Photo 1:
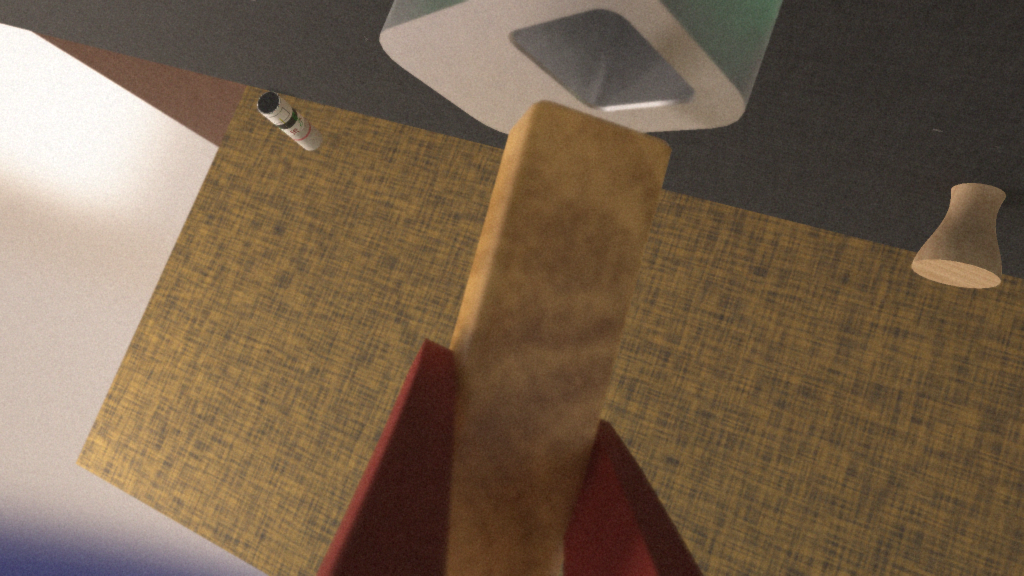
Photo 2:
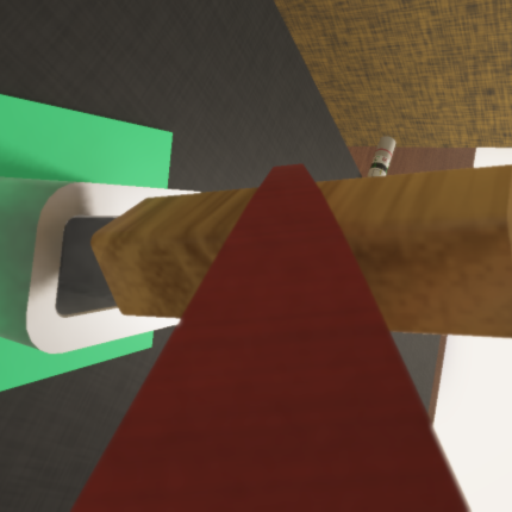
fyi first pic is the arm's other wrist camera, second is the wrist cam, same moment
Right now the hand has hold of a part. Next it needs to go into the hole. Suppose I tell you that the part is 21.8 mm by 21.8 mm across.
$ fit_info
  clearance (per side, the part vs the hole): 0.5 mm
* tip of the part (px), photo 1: [586, 136]
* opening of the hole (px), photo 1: [600, 67]
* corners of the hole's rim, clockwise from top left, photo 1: [504, 35], [611, 7], [700, 99], [592, 110]
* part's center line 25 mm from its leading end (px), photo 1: [544, 288]
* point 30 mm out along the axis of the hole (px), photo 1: [533, 245]
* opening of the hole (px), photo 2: [101, 263]
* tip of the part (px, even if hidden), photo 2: [136, 254]
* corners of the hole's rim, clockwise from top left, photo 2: [67, 217], [140, 218], [132, 303], [55, 317]
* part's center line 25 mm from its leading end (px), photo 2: [218, 252]
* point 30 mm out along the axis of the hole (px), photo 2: [194, 280]
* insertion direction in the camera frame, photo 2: [-0.87, -0.02, 0.49]
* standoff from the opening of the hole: 0.010 m
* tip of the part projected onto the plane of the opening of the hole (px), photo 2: [107, 249]
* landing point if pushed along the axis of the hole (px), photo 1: [607, 80]
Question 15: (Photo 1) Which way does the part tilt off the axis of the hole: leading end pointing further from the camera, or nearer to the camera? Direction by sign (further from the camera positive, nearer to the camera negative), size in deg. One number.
-4.9
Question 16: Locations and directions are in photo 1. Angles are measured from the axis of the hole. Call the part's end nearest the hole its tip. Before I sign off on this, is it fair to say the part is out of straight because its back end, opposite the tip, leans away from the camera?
Yes
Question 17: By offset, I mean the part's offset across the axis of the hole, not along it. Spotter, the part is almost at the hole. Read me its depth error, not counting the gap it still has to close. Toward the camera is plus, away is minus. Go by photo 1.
-3 mm
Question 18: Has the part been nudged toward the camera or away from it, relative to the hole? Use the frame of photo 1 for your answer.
Away from it
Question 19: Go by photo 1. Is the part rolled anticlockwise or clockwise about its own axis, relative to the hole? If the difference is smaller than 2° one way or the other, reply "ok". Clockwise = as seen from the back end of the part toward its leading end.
anticlockwise
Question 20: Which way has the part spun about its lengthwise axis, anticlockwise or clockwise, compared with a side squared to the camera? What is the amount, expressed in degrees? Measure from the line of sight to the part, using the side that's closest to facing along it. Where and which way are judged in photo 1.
13.8° clockwise
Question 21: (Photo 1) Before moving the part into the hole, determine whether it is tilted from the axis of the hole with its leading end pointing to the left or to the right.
left
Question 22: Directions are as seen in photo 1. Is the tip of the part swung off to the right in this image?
No.
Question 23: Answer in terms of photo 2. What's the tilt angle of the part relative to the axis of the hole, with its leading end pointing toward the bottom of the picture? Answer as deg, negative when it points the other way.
7.1
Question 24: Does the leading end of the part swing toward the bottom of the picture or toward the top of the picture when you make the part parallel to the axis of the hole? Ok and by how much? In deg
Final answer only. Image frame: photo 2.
7.1° up
